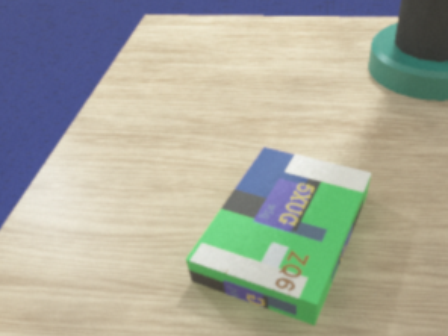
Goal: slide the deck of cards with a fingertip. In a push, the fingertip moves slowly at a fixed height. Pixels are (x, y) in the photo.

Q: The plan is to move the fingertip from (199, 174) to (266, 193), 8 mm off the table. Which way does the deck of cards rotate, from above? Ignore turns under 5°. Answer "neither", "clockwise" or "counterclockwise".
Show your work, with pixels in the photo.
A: In the photo, it goes mostly right.
The center of mass is at (286, 224).
The push's line passes above the center of mass.
Pushing right, above the center of mass, turns it clockwise.
Answer: clockwise
